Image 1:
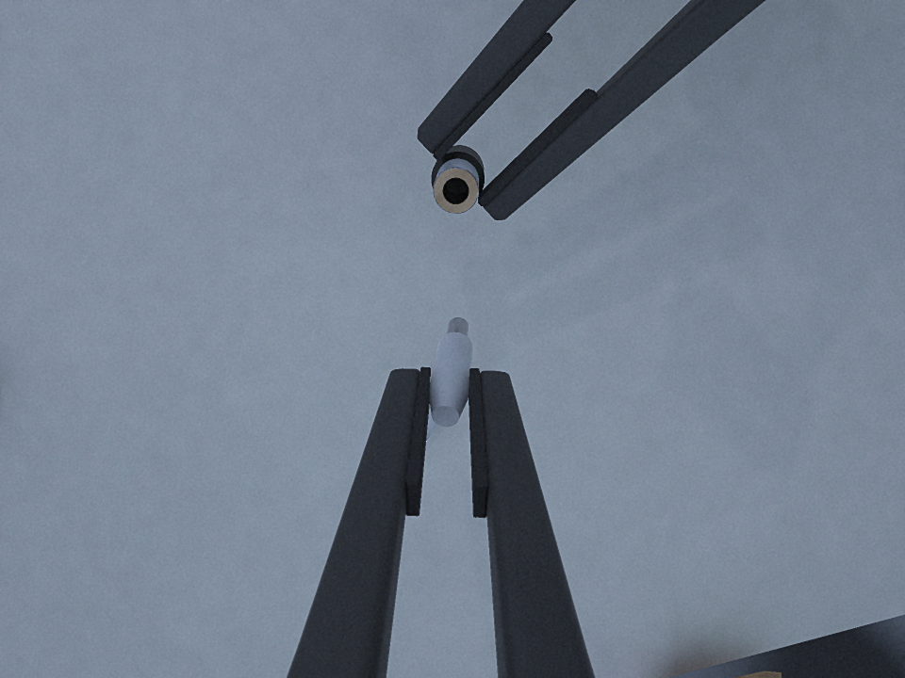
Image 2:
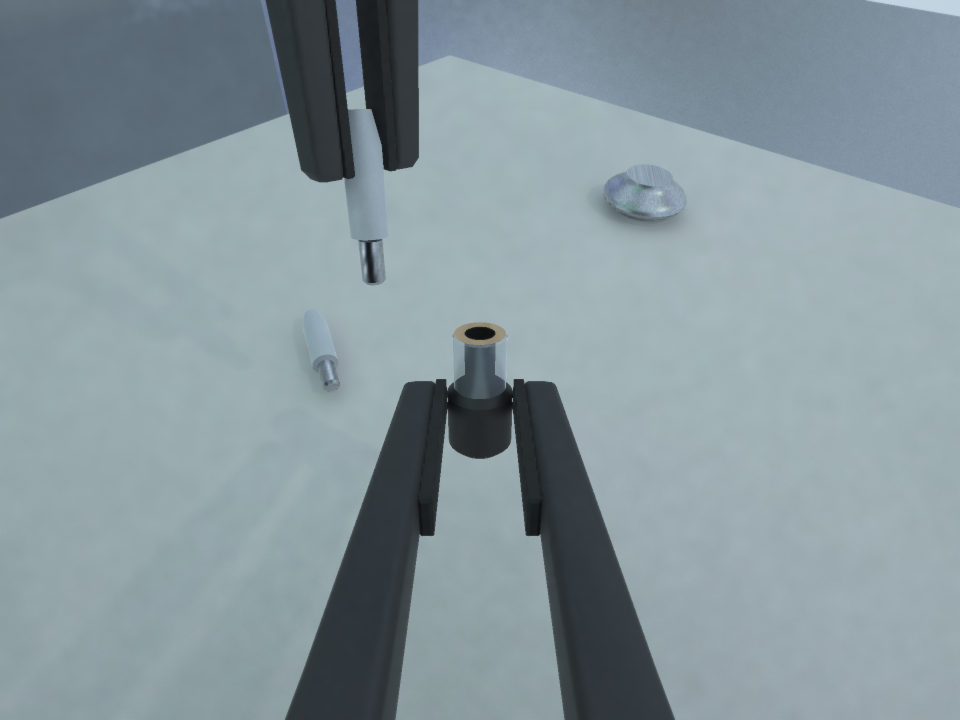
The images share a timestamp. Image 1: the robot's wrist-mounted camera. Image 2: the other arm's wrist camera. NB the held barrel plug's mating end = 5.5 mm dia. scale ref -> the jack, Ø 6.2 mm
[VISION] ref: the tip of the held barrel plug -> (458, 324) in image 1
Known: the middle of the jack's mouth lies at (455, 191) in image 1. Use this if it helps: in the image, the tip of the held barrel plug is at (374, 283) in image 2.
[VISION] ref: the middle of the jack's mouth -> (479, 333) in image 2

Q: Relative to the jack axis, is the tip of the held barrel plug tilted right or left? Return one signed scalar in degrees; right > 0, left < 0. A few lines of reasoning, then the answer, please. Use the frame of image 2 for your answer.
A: Tip at (374, 283)
30 mm back along its center line: (361, 146)
If it were straight, that would be at (360, 147)
The difference has a component of 0.4 px left
At about 4.81 px/mm, that's 0.4 / 4.81 = 0.1 mm
Its tail end leans asin(0.1 / 30) = 0° that way
=> 0
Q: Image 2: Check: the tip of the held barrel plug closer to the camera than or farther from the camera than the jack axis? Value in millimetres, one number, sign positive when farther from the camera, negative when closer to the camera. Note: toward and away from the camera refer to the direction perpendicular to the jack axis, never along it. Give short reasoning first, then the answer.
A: Image 2: tip at (374, 283), jack at (479, 333)
Image 1: tip at (458, 324), jack at (455, 191)
Let g be the gap along the axis, d the offset away from image 2's camera, and s the offset to the right in image 2
s ≈ -22.0 mm
In image 2 it looks 11.9 mm out along the axis: 0.9 g + 0.43 d + 0.05 s = 11.9
In image 1 it looks 33.4 mm out along the axis: 0.21 g + 0.86 d - 0.47 s = 33.4
Solving: g = 1.8 mm, d = 26.4 mm
=> 26.4
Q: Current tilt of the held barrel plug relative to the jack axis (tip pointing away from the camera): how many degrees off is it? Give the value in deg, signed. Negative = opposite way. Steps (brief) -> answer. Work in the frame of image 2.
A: If it were straight, the held barrel plug would be seen about 70° from end-on
It's seen about 74° from end-on
Its tail end leans 74 - 70 = 4° farther from the camera, so its tip points closer to the camera
=> -4
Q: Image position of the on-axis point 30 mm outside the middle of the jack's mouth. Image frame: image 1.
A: (449, 226)
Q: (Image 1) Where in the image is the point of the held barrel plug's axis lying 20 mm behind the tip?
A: (452, 367)
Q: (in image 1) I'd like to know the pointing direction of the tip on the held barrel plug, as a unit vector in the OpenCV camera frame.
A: [0.08, -0.52, 0.85]
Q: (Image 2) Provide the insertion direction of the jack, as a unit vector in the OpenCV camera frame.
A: [0.00, 0.88, 0.48]
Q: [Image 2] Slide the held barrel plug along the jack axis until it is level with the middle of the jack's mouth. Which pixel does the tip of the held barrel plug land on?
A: (375, 290)
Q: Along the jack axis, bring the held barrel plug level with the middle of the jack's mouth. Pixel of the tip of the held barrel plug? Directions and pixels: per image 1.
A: (458, 321)
